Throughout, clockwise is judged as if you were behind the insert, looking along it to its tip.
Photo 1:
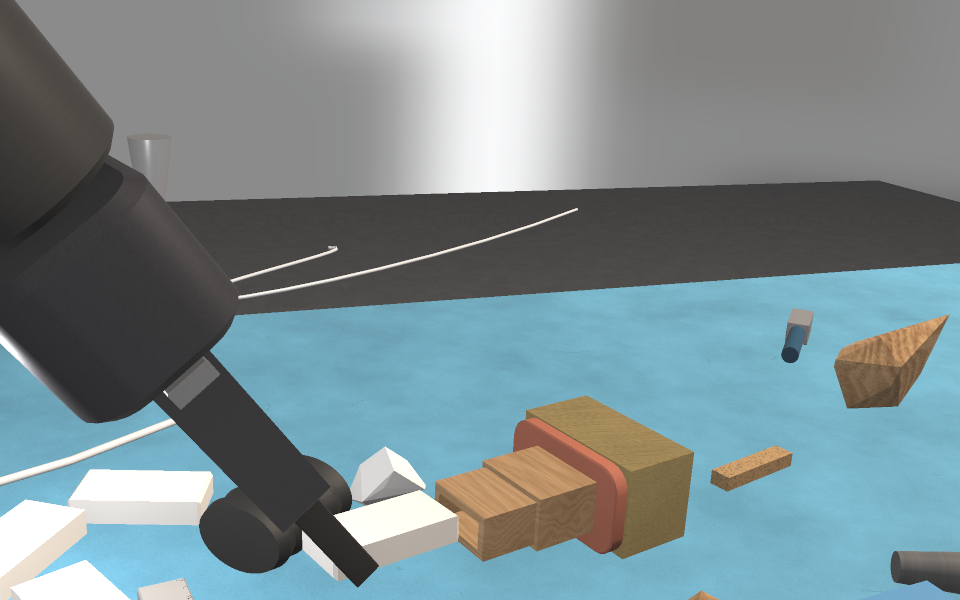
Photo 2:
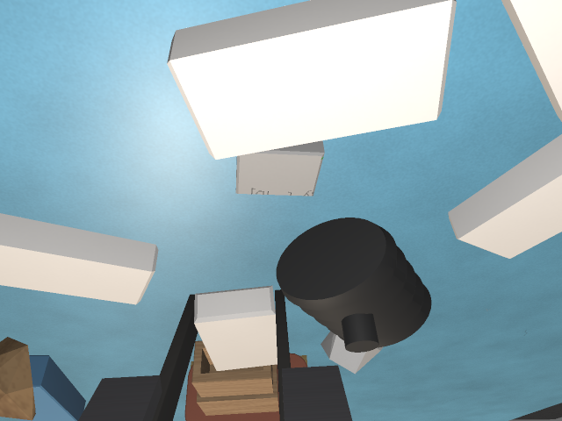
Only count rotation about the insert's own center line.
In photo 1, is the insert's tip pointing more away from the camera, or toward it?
Away
